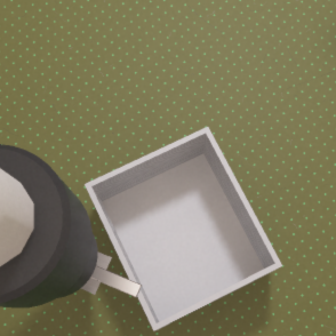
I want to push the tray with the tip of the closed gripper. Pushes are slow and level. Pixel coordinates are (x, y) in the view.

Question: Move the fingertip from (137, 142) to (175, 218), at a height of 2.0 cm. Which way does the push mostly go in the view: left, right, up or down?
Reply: down

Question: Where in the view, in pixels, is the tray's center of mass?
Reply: (182, 231)

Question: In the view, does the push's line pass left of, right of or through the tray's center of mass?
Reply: Through it

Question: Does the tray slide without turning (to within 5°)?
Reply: Yes.
